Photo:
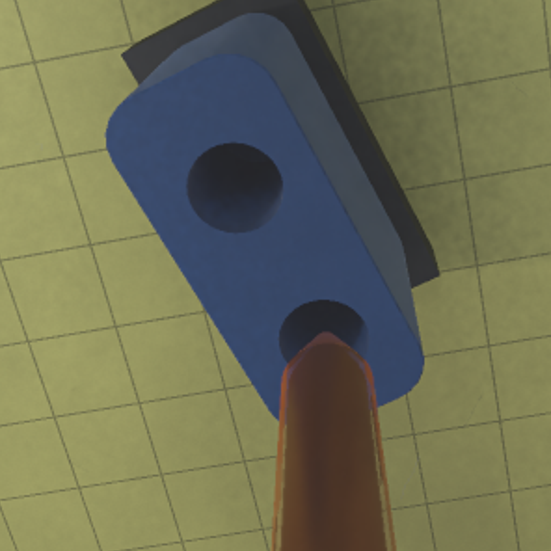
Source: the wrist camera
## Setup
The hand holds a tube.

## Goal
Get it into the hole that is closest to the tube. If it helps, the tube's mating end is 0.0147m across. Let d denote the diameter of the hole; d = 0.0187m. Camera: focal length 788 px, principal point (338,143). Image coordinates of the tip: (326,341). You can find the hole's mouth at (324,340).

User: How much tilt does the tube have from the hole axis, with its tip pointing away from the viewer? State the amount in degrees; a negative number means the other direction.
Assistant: 1
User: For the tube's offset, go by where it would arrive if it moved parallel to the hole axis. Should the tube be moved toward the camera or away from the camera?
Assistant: away from the camera
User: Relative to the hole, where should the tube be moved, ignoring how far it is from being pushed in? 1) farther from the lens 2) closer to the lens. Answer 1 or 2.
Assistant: 1
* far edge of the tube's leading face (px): (325,350)
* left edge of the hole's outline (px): (278,339)
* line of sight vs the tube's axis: 30 deg
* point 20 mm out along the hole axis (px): (322,399)
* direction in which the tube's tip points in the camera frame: [-0.03, -0.28, 0.96]
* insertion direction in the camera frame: [0.00, -0.30, 0.95]
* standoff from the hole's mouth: 21.2 mm
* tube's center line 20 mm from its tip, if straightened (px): (324,412)
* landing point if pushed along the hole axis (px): (327,284)
